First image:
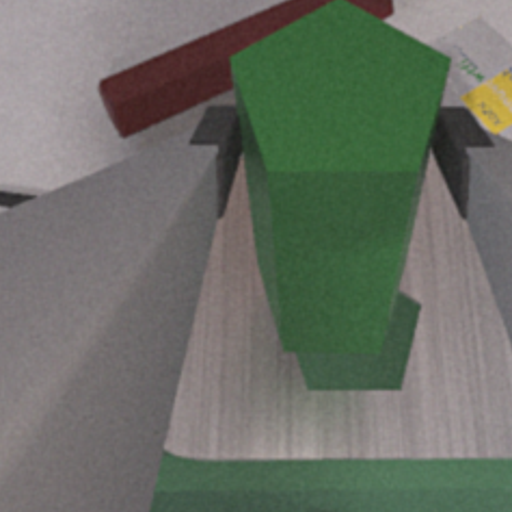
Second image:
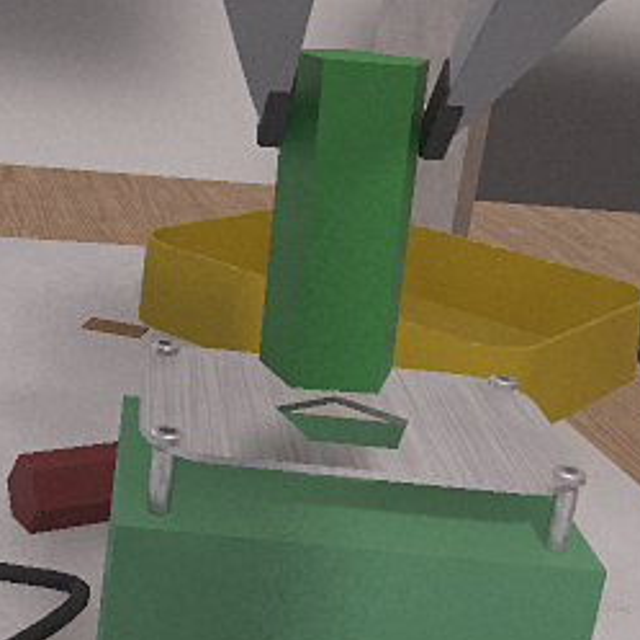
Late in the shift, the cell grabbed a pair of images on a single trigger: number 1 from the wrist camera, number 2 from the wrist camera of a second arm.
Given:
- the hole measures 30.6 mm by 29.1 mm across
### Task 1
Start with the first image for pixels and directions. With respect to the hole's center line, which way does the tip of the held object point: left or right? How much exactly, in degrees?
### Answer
2° right
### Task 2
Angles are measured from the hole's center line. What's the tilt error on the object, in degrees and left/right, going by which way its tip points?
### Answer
2° right
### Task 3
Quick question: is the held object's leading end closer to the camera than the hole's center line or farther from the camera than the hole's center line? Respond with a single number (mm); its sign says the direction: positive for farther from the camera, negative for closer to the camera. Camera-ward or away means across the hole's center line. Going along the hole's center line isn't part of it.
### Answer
3
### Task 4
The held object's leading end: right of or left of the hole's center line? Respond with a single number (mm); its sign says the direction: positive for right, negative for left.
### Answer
-6
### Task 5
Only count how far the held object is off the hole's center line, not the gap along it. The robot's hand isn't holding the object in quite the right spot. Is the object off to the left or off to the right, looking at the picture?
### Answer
It's off to the left.
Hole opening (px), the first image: [351, 327]
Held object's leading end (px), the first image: [331, 289]
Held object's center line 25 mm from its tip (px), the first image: [334, 235]
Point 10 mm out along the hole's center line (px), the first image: [355, 310]
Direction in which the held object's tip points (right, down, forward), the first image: [0.00, 0.57, 0.82]
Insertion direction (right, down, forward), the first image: [-0.04, 0.55, 0.84]
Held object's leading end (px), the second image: [327, 371]
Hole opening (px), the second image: [345, 421]
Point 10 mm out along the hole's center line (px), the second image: [351, 379]
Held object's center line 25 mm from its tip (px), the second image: [339, 262]
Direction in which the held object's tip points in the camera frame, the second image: [-0.08, 0.96, 0.26]
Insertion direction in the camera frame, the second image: [-0.12, 0.95, 0.28]
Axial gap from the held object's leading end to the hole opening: 10 mm
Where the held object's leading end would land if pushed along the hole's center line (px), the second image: [321, 412]
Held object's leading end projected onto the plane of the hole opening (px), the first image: [328, 306]
